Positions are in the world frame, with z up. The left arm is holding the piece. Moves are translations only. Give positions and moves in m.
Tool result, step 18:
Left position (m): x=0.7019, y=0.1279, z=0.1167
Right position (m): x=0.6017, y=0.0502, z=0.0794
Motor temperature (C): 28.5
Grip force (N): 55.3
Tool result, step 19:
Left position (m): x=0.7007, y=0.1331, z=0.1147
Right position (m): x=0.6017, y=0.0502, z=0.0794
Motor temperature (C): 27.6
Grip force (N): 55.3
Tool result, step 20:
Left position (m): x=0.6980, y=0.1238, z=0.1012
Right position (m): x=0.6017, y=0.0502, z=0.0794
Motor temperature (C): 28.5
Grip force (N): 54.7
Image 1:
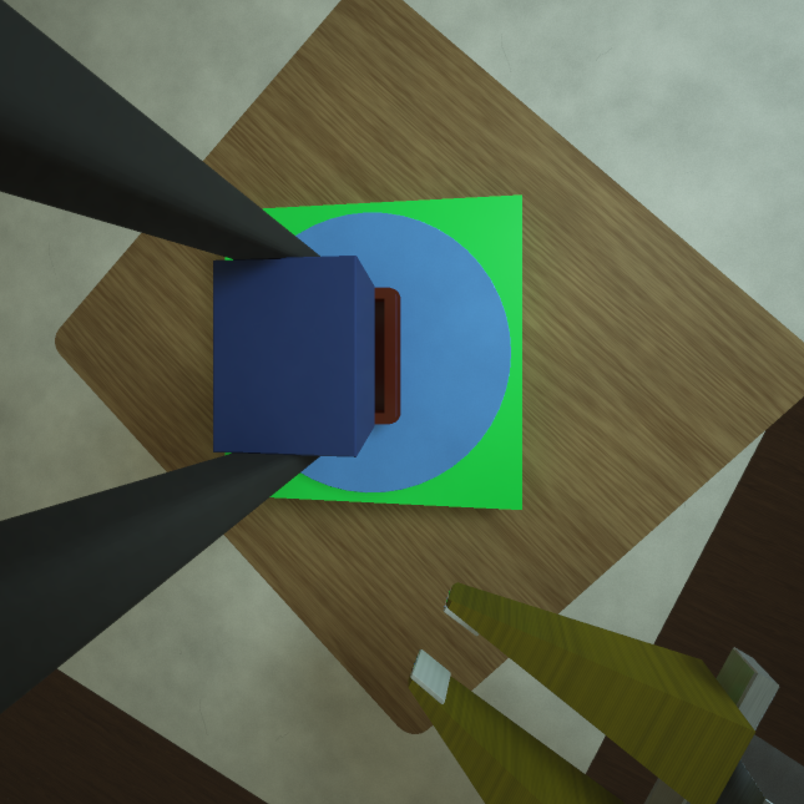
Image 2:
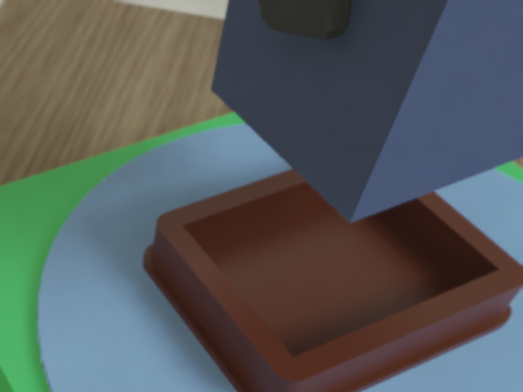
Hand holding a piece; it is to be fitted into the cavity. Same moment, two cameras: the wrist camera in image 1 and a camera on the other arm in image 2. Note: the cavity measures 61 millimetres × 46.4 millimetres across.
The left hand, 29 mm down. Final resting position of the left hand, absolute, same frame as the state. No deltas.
x=0.6980, y=0.1238, z=0.0722
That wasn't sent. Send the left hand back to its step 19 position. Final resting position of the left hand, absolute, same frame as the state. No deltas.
x=0.7007, y=0.1331, z=0.1147
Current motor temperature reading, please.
28.5 C
